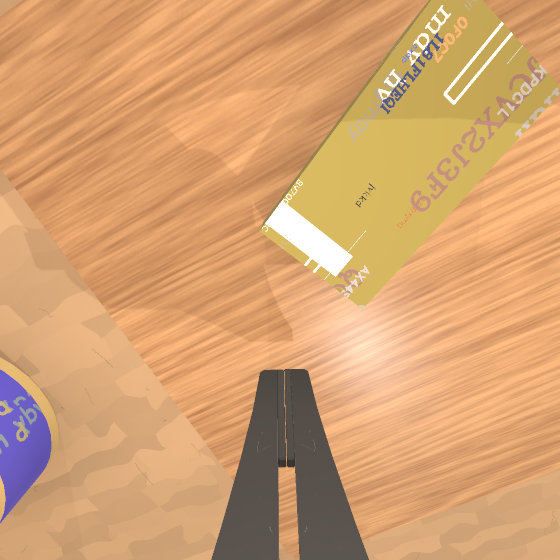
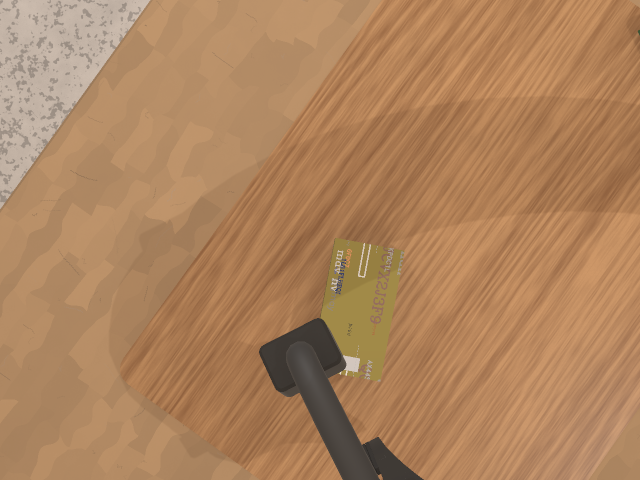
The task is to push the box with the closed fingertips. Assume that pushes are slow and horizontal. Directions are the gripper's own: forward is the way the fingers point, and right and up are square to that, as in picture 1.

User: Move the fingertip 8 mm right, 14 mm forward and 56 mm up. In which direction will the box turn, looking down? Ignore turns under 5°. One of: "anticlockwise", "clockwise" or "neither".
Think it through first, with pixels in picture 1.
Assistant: The push goes from (284, 373) to (303, 225).
In picture 1, it goes mostly up.
The center of mass is at (384, 167).
The push's line passes left of the center of mass.
Pushing up, left of the center of mass, turns it clockwise.
Answer: clockwise
